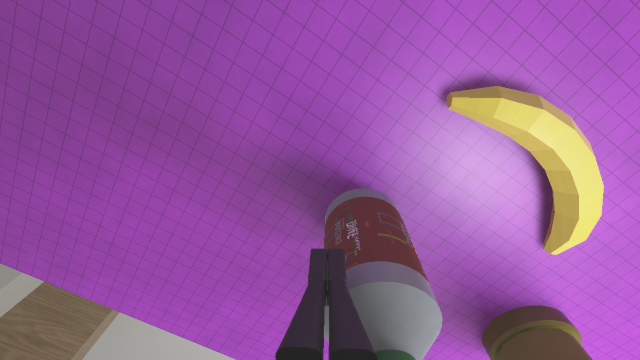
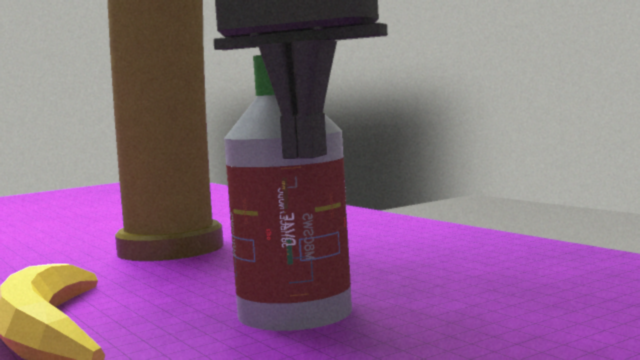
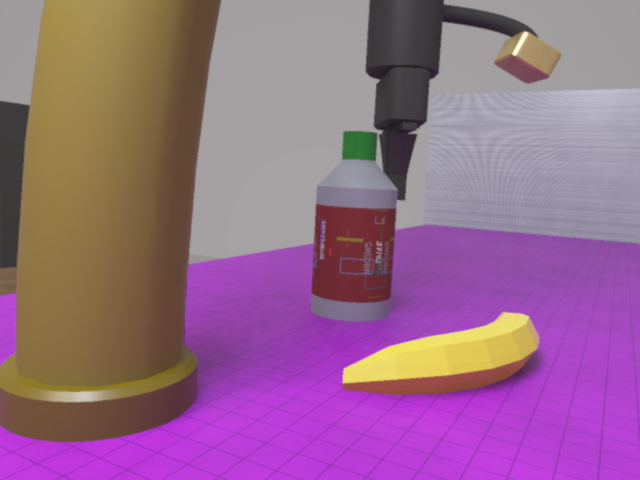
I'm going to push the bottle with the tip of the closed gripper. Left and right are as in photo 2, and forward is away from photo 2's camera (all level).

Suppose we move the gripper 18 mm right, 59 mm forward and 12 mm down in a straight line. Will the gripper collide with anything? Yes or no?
Yes
